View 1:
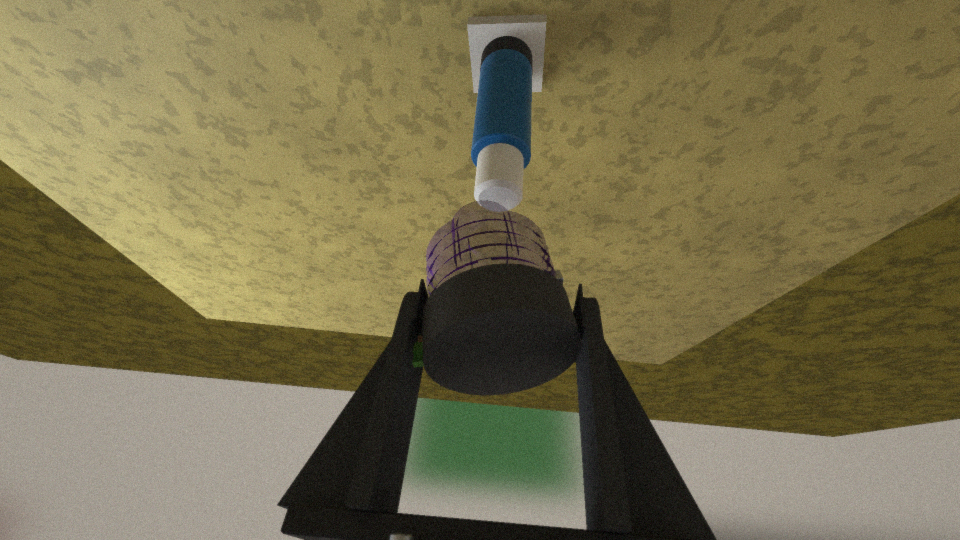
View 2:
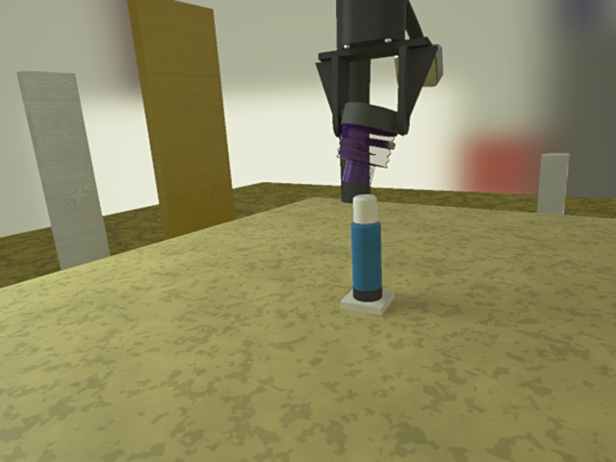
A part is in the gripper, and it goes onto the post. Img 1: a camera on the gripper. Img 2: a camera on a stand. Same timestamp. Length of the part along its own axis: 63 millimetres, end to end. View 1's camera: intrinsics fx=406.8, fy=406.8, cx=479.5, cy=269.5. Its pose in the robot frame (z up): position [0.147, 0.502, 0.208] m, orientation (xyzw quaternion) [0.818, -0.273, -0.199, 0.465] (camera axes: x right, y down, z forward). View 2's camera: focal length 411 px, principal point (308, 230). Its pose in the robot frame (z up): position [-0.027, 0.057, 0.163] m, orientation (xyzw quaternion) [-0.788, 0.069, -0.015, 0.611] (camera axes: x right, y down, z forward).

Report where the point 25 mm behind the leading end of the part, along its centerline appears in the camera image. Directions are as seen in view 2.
(363, 155)
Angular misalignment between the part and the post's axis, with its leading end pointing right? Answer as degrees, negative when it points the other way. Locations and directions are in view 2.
-15
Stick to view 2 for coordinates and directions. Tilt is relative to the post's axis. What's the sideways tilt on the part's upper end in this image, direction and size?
Right, 15°
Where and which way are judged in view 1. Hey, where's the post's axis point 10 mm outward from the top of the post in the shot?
(496, 219)
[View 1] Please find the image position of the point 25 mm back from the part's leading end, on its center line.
(488, 268)
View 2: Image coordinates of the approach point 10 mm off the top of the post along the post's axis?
(364, 184)
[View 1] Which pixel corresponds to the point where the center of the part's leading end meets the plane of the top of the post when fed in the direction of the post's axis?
(483, 204)
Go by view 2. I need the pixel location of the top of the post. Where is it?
(364, 196)
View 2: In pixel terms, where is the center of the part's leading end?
(356, 184)
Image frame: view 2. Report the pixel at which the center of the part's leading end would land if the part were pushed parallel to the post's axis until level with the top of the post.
(356, 196)
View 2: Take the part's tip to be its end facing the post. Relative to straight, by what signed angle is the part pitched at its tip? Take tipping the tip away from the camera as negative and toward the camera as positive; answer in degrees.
+9°
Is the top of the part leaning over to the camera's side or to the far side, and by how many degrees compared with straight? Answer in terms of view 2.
To the far side, 9 degrees.
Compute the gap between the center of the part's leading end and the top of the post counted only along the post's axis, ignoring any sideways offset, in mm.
11
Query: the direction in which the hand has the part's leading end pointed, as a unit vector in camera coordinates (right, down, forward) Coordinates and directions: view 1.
[-0.10, -0.72, 0.68]
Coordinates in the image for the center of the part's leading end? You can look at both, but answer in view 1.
(481, 224)
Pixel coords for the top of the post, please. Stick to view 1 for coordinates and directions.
(497, 199)
